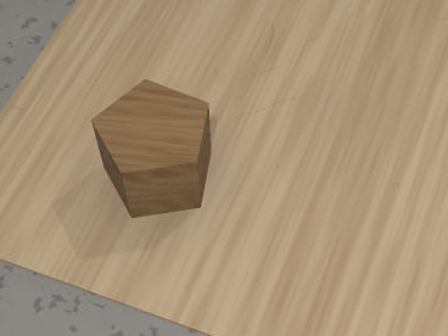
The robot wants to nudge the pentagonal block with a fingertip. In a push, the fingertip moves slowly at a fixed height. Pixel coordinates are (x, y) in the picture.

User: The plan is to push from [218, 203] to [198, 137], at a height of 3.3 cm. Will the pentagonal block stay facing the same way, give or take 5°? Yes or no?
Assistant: No
